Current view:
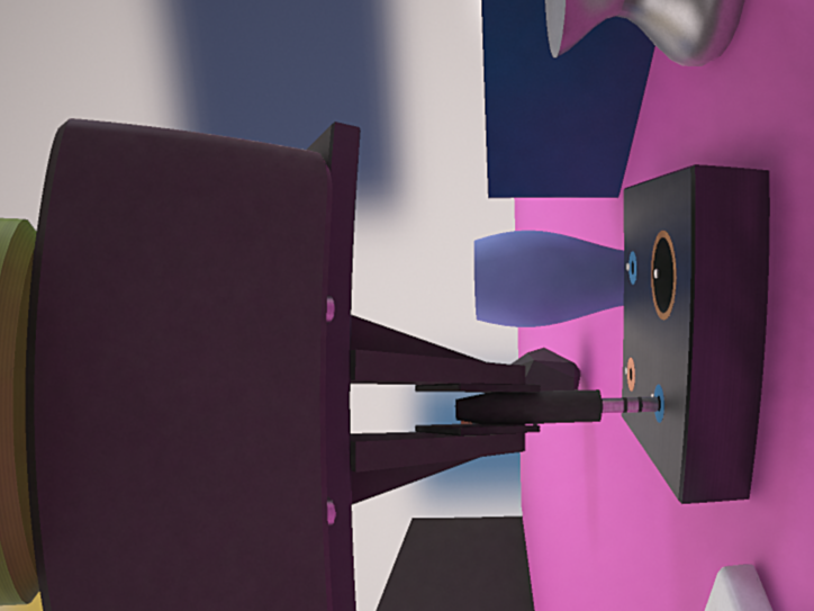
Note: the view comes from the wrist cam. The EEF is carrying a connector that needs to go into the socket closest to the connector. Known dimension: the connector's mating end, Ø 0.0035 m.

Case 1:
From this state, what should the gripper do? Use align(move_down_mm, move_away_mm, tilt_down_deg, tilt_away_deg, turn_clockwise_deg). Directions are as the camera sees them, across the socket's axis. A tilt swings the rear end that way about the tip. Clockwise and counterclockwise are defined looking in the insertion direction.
align(-0.1, 0.1, 0, 0, 0)
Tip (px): (658, 404)
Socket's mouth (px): (659, 403)
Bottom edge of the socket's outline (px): (659, 411)
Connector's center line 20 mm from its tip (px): (573, 406)
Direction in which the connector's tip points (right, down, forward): [1.00, -0.03, 0.00]
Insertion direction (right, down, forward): [1.00, -0.03, 0.01]

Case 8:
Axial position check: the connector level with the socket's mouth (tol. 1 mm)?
Yes
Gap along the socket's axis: 0.2 mm
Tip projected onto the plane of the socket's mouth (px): (659, 403)
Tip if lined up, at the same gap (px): (658, 403)
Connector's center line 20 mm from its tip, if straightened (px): (573, 406)
